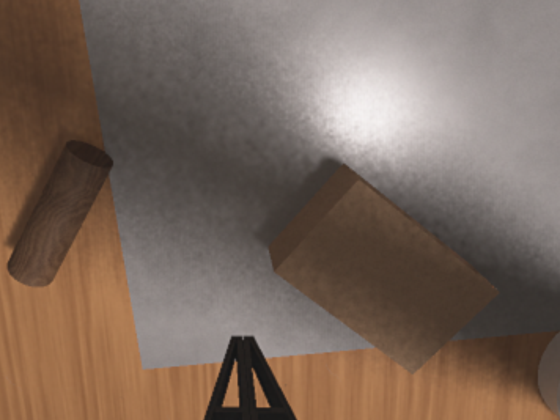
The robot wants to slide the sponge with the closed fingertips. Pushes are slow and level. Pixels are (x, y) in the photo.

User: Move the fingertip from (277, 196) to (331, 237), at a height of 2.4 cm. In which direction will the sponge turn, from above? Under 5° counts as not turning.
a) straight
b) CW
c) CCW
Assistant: a

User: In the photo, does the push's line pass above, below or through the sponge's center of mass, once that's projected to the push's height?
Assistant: Through it

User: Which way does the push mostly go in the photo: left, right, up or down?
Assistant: right
